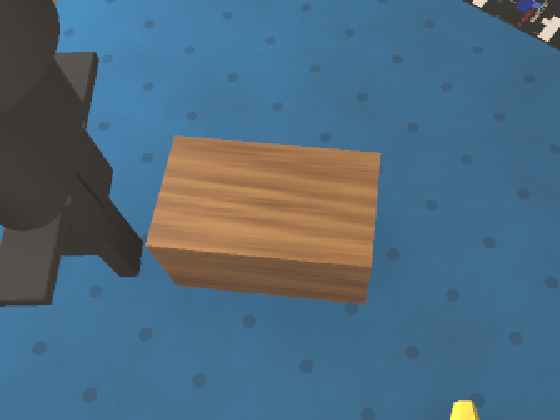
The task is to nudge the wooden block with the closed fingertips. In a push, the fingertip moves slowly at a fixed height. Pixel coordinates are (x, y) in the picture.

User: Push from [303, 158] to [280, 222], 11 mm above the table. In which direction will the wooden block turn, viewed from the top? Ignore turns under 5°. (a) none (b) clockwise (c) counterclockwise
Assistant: a
